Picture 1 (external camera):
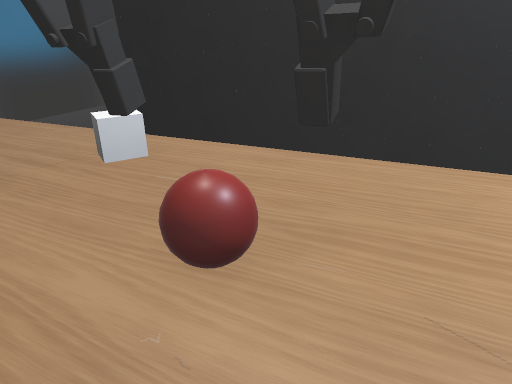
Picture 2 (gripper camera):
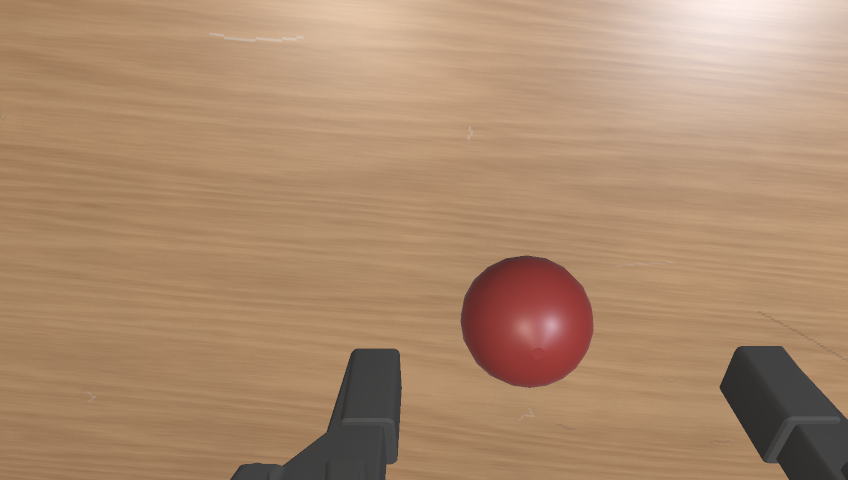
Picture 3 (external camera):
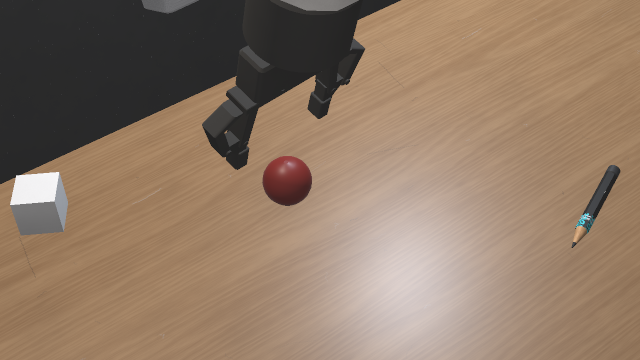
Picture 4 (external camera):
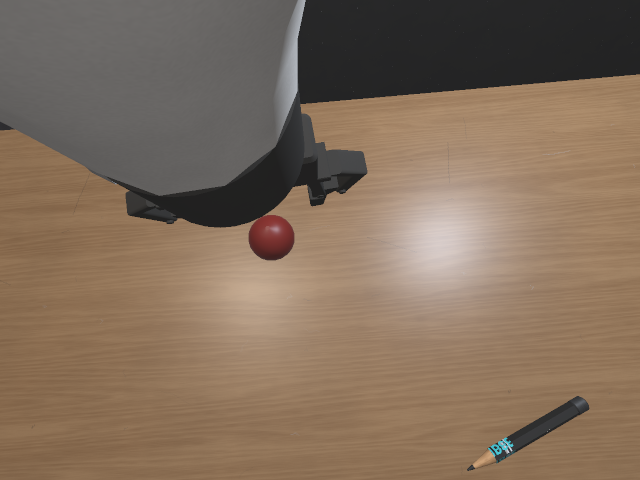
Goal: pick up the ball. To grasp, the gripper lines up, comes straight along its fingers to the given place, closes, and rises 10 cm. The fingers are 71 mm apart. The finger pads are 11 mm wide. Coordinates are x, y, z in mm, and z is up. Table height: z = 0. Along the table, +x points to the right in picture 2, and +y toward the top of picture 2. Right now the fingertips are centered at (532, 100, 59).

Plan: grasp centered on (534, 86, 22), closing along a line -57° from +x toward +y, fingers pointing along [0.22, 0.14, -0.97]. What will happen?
It's held firmly, and lifts cleanly.
